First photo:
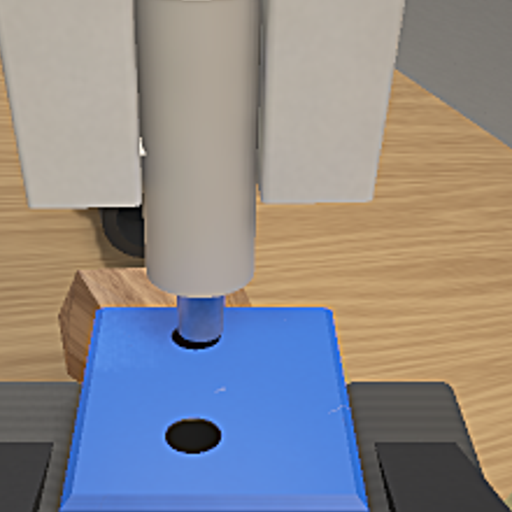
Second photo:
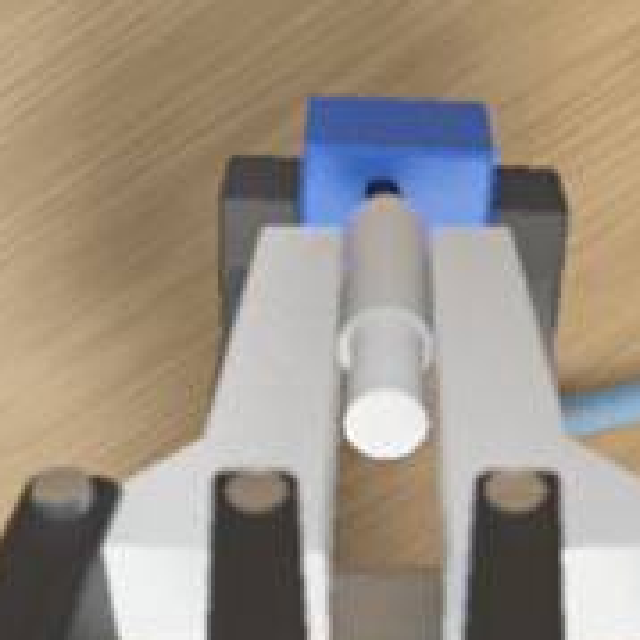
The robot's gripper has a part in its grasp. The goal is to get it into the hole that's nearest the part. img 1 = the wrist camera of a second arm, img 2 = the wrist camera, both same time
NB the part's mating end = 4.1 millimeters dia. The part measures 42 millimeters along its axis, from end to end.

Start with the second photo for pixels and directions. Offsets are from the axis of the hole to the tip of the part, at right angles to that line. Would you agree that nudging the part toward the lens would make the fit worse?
No
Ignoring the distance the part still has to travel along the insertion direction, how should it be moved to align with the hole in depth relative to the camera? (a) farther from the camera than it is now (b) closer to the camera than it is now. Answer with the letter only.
b
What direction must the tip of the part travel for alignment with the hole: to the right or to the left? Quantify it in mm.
0 mm
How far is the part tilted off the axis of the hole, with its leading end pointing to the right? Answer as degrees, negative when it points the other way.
0
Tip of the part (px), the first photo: [200, 329]
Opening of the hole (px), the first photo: [195, 335]
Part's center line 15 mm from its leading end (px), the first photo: [199, 173]
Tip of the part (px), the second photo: [386, 207]
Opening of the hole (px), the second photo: [382, 194]
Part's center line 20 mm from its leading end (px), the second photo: [386, 295]
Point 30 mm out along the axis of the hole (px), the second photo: [381, 331]
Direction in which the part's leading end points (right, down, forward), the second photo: [0.00, -0.45, 0.89]
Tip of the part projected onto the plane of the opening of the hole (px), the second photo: [386, 202]
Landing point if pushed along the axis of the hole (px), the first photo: [201, 342]
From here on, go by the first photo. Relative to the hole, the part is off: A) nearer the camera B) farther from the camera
A
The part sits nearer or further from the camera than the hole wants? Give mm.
Nearer, 1 mm.
